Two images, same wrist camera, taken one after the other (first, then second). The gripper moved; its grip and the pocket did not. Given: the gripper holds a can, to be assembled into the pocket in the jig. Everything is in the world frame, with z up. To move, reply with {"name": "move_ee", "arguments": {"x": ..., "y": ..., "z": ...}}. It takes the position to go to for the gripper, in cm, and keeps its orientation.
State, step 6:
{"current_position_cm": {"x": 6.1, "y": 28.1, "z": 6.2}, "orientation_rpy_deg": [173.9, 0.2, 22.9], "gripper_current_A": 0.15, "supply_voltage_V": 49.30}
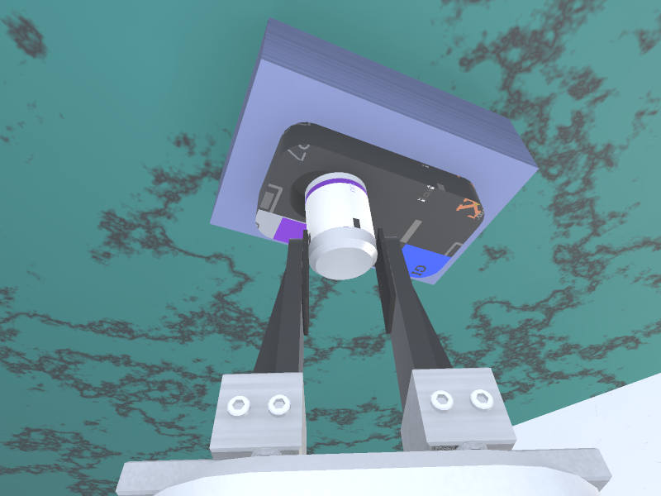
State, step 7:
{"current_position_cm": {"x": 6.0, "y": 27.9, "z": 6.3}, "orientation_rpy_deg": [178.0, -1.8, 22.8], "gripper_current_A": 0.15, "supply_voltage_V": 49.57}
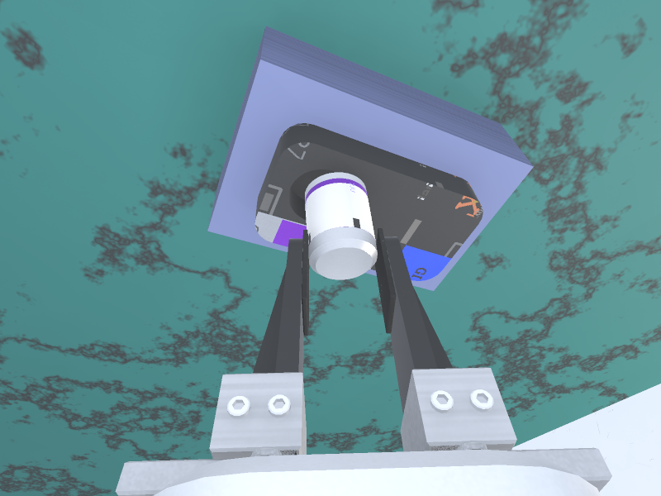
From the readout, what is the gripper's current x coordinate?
6.0 cm
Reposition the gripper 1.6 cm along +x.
{"name": "move_ee", "arguments": {"x": 7.6, "y": 27.9, "z": 6.3}}
